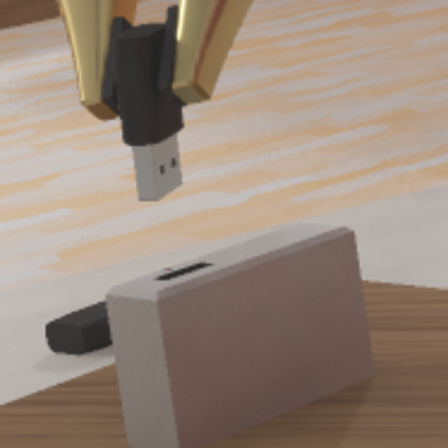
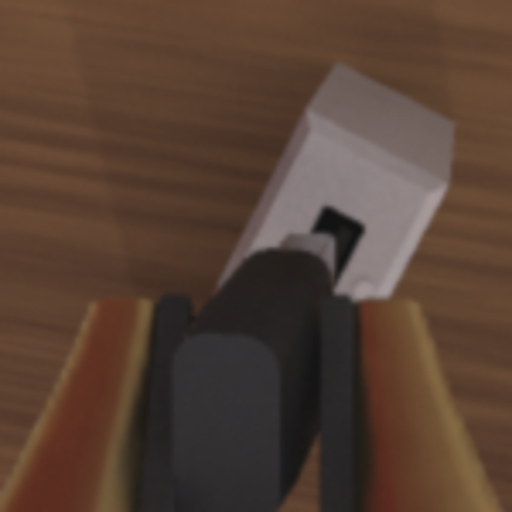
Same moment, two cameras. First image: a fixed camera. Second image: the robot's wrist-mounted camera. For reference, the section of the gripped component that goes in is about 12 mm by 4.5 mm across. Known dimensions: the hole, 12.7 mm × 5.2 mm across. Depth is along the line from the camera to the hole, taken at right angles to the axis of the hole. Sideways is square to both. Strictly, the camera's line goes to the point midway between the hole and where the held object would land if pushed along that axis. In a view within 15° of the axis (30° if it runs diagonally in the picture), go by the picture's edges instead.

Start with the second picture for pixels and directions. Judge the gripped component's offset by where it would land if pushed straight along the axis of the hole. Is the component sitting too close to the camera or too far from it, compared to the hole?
Too close
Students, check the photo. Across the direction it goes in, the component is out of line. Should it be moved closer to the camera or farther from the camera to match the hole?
Farther
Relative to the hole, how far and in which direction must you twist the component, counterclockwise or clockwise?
Twist it 26° clockwise.
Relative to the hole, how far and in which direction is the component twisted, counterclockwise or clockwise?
It's twisted 26° counterclockwise.
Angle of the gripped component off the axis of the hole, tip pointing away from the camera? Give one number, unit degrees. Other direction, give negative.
+1
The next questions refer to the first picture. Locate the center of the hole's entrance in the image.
[183, 271]
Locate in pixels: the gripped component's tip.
[160, 193]
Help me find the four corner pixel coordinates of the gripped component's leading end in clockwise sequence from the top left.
[137, 201], [163, 185], [183, 184], [158, 201]
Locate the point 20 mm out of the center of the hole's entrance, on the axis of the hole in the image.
[169, 177]
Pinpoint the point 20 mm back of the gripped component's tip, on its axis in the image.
[149, 98]
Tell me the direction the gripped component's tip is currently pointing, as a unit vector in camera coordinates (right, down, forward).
[0.08, 0.98, 0.16]
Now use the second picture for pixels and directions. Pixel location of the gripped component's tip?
[310, 295]
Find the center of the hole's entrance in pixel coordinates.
[319, 265]
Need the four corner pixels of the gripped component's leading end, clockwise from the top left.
[287, 231], [334, 234], [333, 359], [286, 356]
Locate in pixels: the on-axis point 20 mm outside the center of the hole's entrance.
[294, 330]
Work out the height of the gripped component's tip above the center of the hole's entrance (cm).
1.7
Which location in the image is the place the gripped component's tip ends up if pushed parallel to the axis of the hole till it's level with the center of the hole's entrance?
[330, 243]
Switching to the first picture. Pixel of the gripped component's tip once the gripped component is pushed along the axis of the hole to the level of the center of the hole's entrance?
[173, 275]
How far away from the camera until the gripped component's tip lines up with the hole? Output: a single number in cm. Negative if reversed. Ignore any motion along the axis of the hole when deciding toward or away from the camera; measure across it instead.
+0.2
